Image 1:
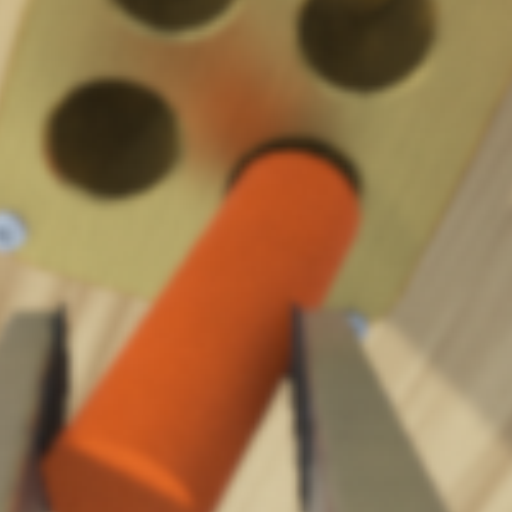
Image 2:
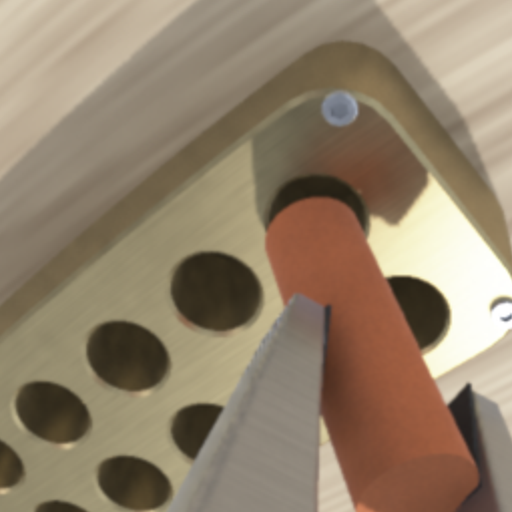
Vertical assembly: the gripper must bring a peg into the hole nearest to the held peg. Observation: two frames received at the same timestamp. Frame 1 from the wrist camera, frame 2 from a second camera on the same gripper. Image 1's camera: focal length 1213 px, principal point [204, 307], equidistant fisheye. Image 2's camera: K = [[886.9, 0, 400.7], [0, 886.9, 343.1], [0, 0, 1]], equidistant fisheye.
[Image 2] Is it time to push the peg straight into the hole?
Not yet. Swing the peg's rear end 20 deg to the left and 6 deg toward the viewer, pivoting on its tip. Move the peg 0.8 mm toward the viewer. Then push it straight in.
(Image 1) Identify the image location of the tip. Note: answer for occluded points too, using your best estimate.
[297, 210]
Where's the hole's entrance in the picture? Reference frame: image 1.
[294, 199]
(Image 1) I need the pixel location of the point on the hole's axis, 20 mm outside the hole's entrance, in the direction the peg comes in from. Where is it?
[306, 288]
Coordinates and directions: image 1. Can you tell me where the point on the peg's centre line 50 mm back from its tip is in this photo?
[132, 485]
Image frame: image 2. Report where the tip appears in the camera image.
[312, 237]
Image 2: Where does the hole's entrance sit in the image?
[317, 222]
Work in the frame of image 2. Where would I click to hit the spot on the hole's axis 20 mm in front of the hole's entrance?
[305, 283]
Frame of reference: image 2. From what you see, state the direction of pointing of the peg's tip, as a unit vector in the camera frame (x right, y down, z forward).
[-0.31, -0.67, 0.67]
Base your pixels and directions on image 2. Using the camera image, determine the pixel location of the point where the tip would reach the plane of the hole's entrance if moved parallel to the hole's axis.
[314, 226]
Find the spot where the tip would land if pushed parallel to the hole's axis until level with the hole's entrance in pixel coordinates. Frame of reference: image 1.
[295, 193]
